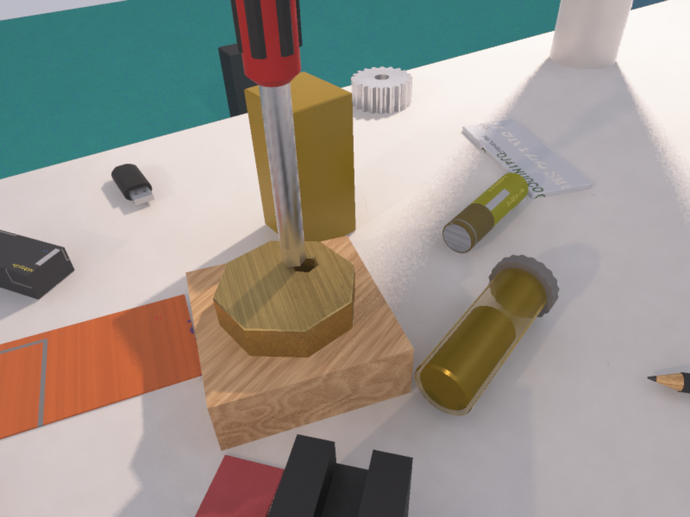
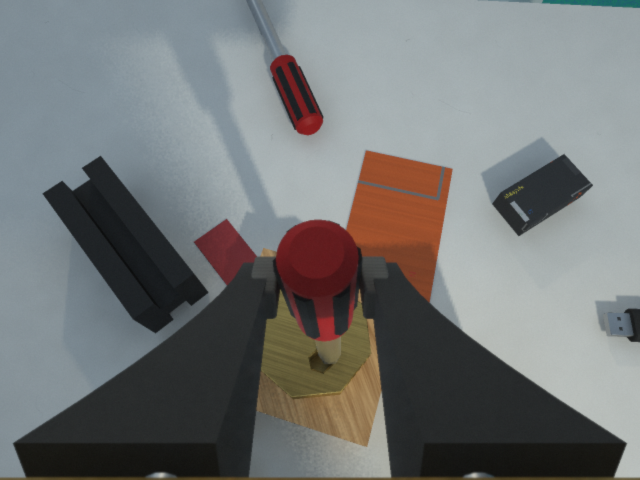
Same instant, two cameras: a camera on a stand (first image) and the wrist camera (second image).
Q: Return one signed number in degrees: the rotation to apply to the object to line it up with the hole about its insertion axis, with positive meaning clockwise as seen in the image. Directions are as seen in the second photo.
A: 17
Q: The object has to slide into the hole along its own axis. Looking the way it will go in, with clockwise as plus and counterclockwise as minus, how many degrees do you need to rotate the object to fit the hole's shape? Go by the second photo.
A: +17°
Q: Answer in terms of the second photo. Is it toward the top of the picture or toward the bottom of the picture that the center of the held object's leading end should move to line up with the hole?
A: down
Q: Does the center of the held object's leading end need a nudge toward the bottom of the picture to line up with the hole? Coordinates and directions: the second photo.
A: yes
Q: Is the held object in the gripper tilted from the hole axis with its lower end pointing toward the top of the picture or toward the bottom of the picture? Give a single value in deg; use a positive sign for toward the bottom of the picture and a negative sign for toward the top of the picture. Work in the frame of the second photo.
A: +1
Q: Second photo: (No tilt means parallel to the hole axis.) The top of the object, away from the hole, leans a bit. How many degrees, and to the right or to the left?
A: 2° to the left
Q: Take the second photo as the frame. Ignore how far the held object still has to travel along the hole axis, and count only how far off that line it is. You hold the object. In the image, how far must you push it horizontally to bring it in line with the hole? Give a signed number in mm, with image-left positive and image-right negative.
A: +4.1 mm
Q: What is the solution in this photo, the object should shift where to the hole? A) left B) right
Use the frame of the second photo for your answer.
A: A
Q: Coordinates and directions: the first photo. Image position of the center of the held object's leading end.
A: (293, 260)
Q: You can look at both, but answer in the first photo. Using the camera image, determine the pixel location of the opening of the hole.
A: (304, 263)
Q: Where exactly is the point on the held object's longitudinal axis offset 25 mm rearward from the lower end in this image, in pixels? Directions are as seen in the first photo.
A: (288, 210)
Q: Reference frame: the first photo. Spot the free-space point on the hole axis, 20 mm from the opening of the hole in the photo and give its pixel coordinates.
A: (300, 223)
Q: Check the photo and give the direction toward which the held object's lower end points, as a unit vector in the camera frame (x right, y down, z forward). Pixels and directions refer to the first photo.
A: [0.02, 0.75, 0.66]
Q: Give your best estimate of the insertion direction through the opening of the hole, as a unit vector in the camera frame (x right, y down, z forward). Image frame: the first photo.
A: [0.03, 0.78, 0.63]
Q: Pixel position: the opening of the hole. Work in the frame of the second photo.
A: (320, 360)
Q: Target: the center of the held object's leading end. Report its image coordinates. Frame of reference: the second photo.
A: (329, 354)
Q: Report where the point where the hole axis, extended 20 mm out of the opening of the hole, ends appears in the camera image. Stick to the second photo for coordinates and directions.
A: (320, 353)
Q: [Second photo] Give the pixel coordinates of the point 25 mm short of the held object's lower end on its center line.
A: (328, 344)
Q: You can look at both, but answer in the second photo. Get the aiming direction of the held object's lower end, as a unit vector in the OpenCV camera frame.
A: [0.04, 0.37, 0.93]
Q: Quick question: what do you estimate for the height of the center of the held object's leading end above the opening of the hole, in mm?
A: 0.3
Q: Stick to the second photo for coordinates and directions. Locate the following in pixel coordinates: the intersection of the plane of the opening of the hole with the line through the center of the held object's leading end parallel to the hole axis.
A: (329, 354)
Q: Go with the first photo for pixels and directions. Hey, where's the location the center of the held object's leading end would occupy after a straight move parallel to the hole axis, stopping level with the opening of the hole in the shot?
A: (294, 261)
